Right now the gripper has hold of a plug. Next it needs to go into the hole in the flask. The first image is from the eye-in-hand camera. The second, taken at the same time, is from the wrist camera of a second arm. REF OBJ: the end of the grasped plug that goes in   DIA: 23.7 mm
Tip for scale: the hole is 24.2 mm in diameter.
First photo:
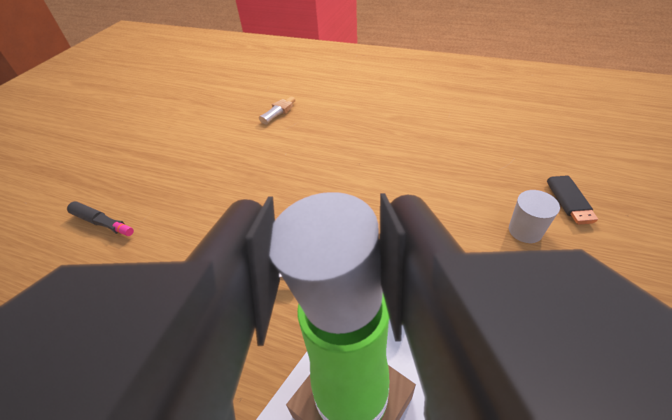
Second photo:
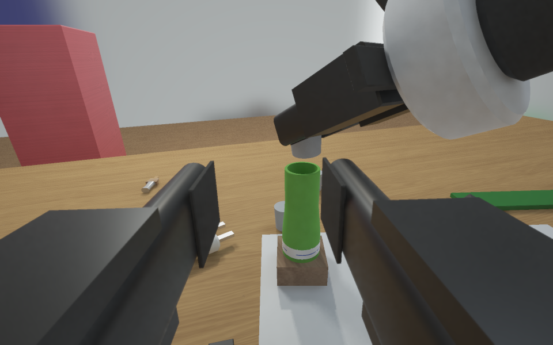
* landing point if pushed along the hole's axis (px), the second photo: (306, 169)
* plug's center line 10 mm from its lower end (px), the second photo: (305, 140)
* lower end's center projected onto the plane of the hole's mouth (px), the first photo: (344, 319)
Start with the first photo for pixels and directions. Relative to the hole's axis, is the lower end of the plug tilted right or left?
right
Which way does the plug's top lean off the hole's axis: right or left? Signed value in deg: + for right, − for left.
-7
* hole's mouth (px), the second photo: (302, 167)
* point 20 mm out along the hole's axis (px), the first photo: (339, 270)
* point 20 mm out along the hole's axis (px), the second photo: (302, 143)
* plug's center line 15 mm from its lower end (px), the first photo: (332, 263)
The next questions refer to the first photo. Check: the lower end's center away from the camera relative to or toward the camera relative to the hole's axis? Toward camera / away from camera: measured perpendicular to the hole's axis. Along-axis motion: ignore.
toward
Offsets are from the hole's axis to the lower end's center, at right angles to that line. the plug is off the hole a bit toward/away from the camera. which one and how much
toward, 4.0 mm
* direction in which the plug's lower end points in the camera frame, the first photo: [0.17, 0.67, 0.72]
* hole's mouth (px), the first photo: (343, 307)
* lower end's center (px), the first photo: (342, 294)
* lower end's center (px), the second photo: (306, 152)
